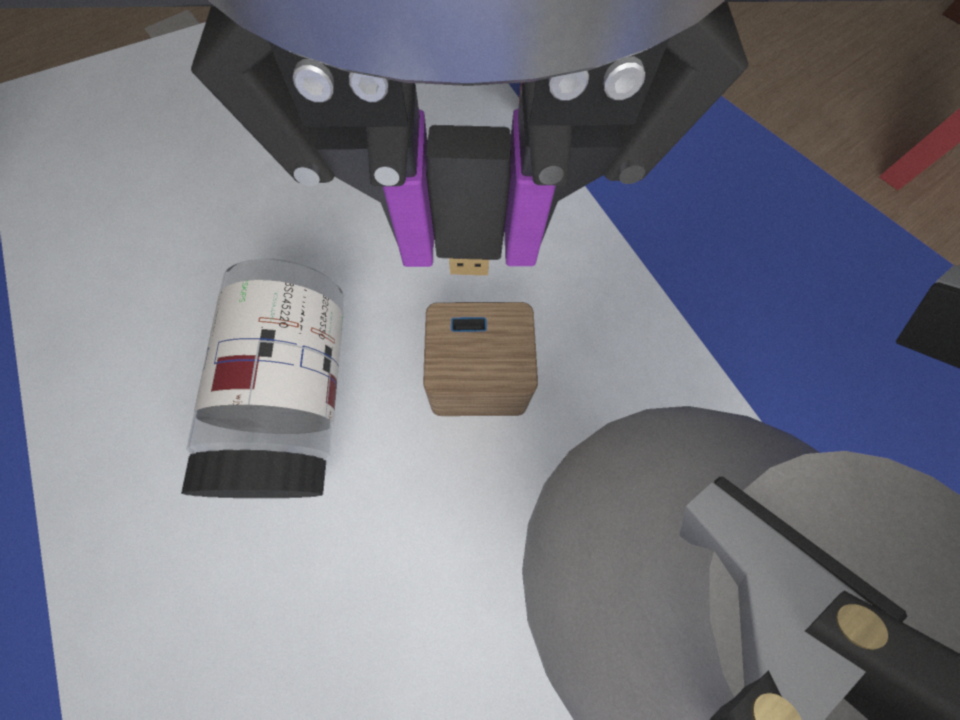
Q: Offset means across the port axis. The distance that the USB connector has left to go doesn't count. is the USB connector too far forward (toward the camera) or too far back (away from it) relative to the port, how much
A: too far back, 4.8 mm

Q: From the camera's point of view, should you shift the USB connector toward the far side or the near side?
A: The near side

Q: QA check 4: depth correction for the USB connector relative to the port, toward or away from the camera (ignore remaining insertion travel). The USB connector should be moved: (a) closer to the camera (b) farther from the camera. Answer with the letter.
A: a
